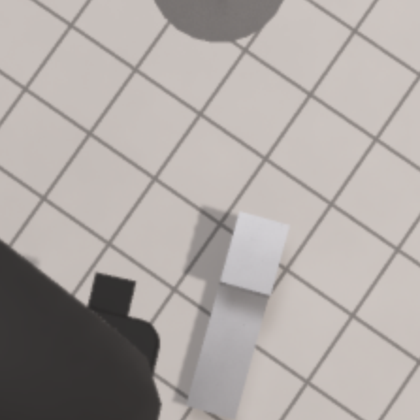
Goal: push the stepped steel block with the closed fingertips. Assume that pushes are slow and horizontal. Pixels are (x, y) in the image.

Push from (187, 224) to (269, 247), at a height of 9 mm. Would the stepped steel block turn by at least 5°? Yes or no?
Yes

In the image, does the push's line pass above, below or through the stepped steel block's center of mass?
Above it
